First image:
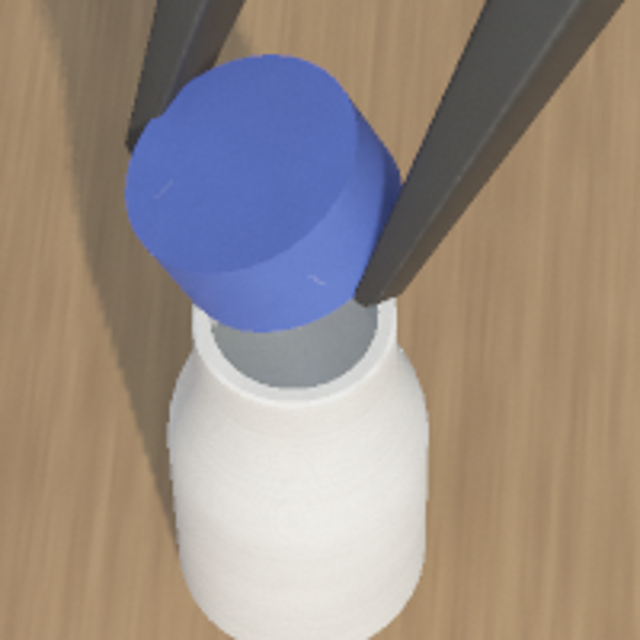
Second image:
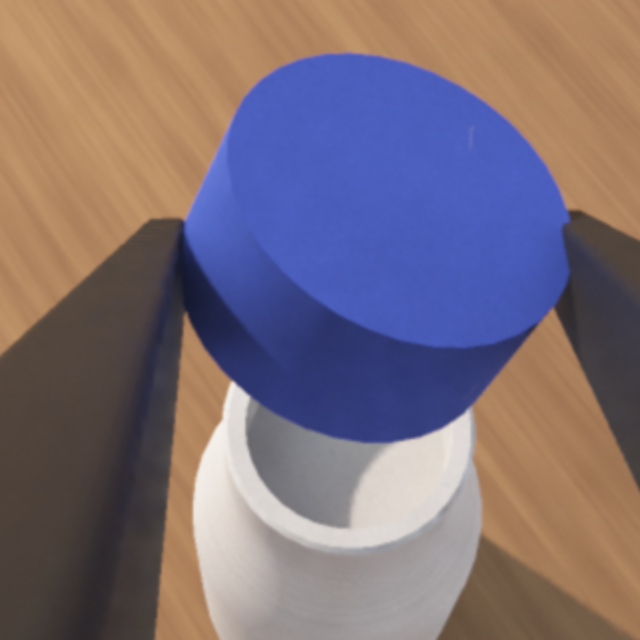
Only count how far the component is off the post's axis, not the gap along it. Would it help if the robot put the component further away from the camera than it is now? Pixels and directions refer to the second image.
No
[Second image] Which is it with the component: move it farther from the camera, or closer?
Move it closer to the camera, 3 mm.
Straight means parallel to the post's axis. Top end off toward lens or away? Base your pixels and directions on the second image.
away
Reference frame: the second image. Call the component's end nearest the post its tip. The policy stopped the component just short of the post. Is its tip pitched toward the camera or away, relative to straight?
Its tip is pitched toward the camera.
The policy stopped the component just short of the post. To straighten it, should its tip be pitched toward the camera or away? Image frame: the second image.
Its tip should be pitched away from the camera.
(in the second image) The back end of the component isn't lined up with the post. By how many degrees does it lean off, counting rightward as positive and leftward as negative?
+17°
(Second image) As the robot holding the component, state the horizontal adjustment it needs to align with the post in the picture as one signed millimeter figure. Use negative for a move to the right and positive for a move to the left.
-3 mm
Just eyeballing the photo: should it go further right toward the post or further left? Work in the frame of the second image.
It should go further right.
